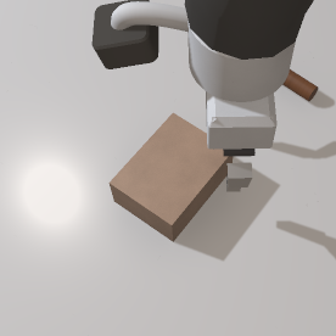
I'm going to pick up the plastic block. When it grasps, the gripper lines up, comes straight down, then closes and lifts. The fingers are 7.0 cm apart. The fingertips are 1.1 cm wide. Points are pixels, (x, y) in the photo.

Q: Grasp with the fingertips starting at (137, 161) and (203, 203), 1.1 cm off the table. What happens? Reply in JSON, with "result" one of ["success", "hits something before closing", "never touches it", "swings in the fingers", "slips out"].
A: {"result": "success"}
